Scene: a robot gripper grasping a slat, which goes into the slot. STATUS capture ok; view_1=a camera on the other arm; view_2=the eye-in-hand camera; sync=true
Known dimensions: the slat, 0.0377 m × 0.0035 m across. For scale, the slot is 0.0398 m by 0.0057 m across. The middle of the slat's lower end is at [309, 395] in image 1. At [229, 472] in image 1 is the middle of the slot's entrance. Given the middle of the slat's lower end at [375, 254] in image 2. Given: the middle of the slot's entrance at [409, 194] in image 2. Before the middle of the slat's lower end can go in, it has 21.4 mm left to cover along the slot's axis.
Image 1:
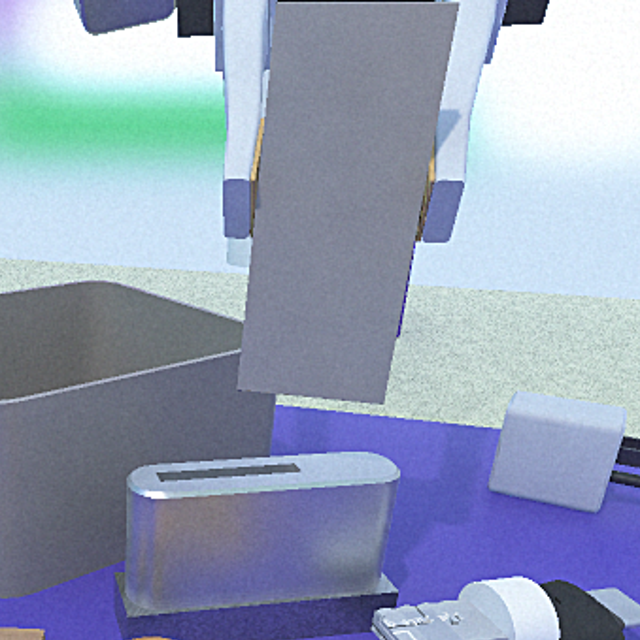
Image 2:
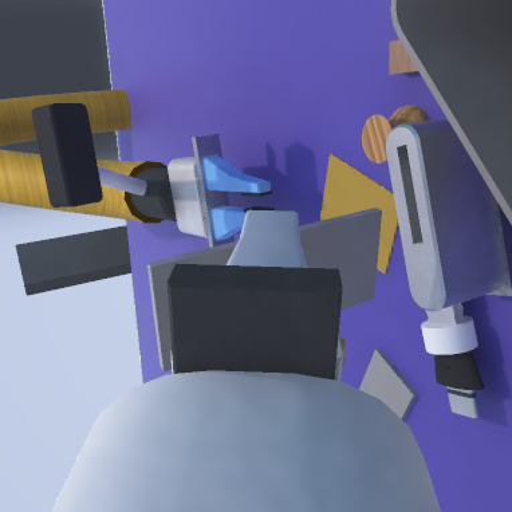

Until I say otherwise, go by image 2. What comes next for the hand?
Roll the slat 23.2° counterclockwise, as seen from its rear end. Shift the slat 19.9 mm up in the image and 2.5 mm closer to the camera. Then guide it straight in.
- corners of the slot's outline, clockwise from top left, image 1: [155, 472], [294, 463], [302, 471], [160, 481]
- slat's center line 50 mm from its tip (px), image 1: [338, 193]
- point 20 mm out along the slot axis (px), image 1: [234, 403]
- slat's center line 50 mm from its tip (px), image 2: [263, 287]
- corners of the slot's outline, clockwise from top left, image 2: [396, 147], [406, 144], [423, 243], [413, 243]
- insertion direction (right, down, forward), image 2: [0.88, -0.20, 0.44]
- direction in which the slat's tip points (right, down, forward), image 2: [0.86, -0.22, 0.45]
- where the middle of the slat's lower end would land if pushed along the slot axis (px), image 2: [416, 243]
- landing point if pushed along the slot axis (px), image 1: [299, 468]

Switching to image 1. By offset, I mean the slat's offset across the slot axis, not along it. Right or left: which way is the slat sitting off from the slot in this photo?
right

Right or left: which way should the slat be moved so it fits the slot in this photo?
left
